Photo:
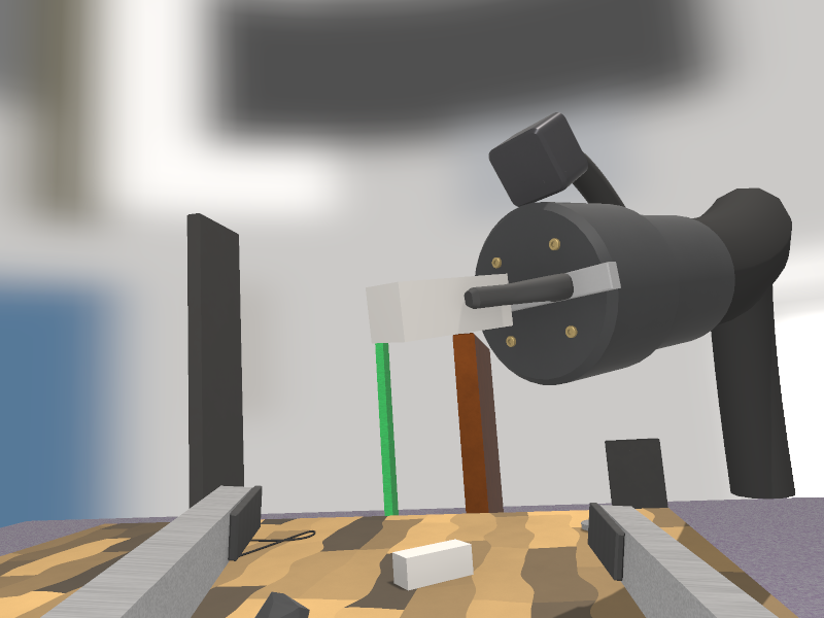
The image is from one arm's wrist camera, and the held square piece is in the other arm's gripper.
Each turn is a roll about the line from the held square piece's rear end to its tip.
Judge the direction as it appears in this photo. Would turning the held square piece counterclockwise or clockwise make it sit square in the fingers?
counterclockwise
